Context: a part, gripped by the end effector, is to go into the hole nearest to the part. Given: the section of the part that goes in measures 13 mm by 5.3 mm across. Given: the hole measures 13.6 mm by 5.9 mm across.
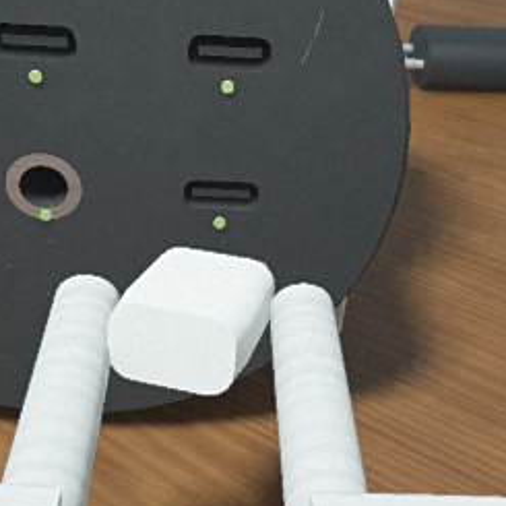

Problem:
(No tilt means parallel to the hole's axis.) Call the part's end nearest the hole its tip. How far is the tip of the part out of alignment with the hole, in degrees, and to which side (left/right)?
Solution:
15 degrees, right
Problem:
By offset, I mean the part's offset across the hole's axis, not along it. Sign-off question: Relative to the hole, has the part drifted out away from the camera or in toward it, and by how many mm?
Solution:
In toward the camera, 1.2 mm
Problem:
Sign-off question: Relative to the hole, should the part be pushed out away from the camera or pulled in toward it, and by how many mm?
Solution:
Out away from the camera, 1.2 mm
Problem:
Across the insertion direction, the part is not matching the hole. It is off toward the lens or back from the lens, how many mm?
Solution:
Toward the lens, 1.2 mm.
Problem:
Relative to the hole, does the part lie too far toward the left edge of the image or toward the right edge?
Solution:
It lies too far toward the right edge.
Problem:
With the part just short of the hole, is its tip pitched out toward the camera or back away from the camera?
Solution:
Back away from the camera
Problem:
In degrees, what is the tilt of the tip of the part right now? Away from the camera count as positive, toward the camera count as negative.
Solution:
+15°
